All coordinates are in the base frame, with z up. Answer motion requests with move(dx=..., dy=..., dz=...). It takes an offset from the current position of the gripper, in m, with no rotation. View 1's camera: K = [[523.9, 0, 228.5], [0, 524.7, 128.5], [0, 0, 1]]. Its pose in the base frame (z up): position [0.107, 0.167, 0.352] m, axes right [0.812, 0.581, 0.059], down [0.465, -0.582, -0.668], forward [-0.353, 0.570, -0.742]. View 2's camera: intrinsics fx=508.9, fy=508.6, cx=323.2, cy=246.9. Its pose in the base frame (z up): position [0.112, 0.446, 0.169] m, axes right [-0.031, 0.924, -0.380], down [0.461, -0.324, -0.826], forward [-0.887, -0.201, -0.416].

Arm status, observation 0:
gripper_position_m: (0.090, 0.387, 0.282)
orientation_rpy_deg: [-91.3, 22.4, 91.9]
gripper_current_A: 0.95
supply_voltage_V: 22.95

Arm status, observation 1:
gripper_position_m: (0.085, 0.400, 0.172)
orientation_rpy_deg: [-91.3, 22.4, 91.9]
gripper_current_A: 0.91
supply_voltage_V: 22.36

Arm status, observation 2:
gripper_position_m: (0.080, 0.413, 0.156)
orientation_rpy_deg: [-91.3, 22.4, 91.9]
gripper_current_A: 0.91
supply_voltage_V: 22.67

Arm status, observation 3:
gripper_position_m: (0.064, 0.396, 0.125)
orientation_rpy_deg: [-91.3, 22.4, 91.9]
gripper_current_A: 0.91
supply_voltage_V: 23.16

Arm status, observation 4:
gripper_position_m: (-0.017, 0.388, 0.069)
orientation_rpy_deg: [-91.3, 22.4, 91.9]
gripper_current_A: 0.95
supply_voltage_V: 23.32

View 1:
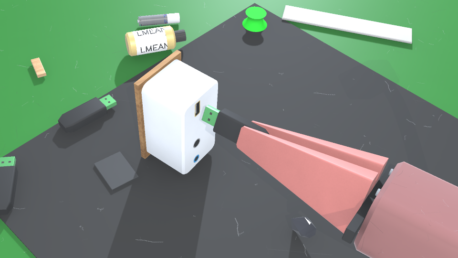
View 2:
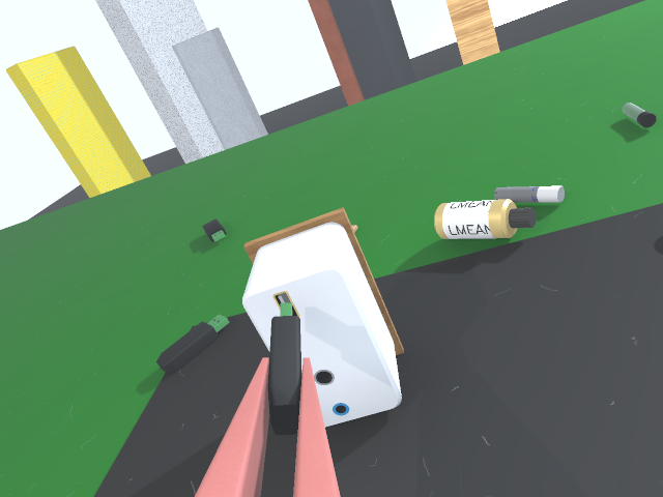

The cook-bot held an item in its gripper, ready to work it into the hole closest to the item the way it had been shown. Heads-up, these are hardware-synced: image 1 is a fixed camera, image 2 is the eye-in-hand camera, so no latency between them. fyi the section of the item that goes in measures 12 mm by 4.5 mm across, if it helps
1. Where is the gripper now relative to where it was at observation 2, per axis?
(-0.097, -0.025, -0.087)

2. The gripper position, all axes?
(-0.017, 0.388, 0.069)

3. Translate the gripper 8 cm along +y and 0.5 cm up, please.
move(dx=0.000, dy=0.080, dz=0.005)
